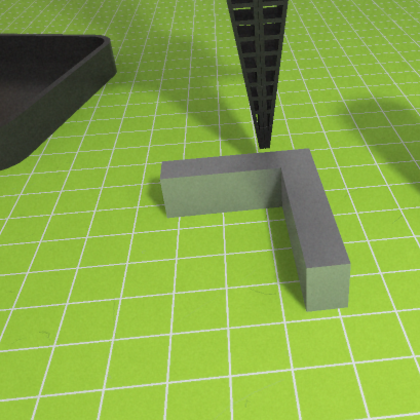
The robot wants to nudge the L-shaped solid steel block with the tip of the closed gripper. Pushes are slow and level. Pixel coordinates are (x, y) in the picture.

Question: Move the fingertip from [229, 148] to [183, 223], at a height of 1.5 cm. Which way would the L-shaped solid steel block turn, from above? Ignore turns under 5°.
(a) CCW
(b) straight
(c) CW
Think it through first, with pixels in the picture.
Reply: In the picture, it goes mostly down.
The center of mass is at [272, 204].
The push's line passes left of the center of mass.
Pushing down, left of the center of mass, turns it counterclockwise.
Answer: a
